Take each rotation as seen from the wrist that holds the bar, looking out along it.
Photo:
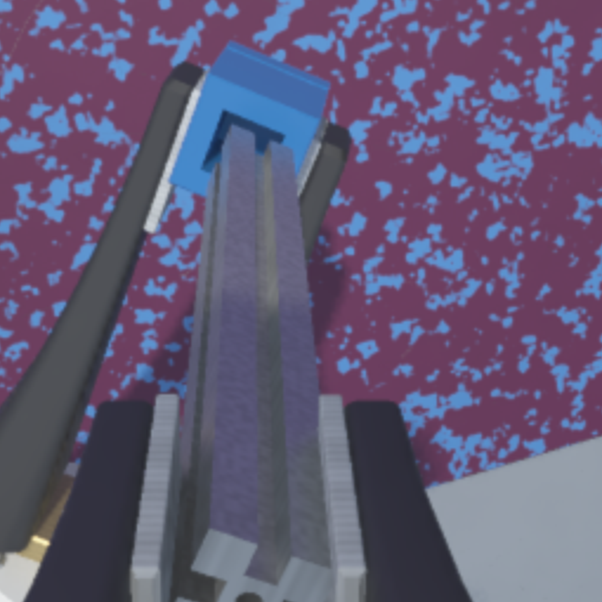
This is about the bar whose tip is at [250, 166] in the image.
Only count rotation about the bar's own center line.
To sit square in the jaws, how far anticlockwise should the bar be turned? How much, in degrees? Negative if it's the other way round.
+21.7
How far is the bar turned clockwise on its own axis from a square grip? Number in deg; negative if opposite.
+21.7
